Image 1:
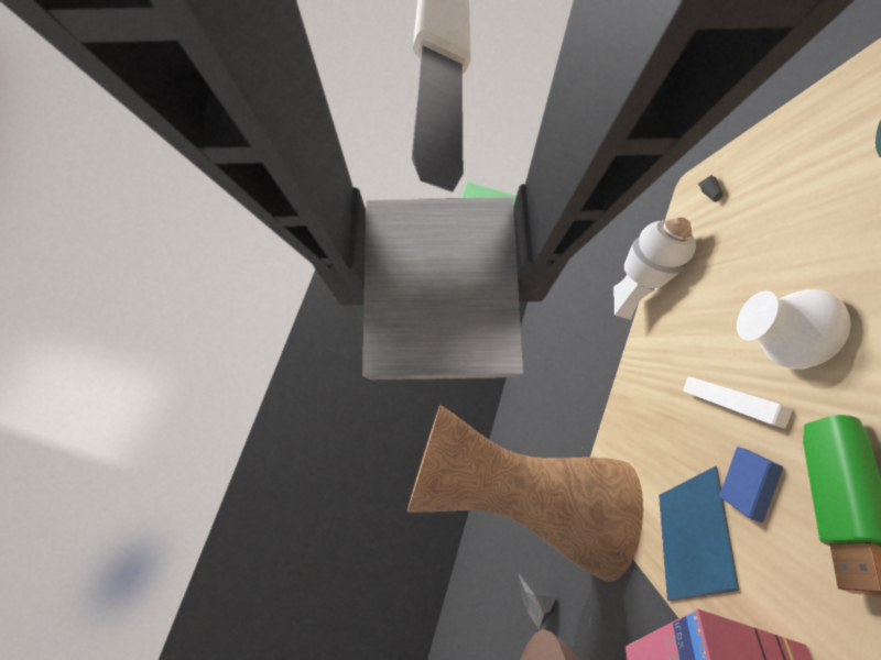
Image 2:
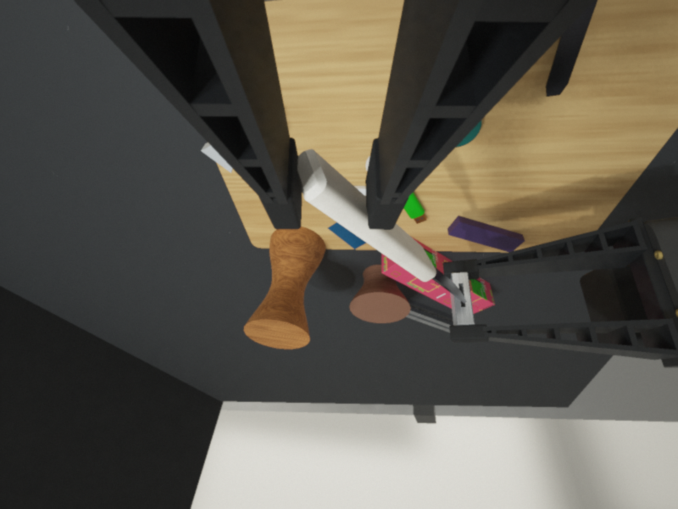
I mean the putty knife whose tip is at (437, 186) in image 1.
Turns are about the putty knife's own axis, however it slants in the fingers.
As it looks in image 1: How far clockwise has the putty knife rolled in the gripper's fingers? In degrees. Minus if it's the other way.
20
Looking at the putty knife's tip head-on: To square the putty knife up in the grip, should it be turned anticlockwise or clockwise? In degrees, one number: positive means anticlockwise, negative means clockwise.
20
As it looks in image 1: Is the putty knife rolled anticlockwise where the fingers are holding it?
No
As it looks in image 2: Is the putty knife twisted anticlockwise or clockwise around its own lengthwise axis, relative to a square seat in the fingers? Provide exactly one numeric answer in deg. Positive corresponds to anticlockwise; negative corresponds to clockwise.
20
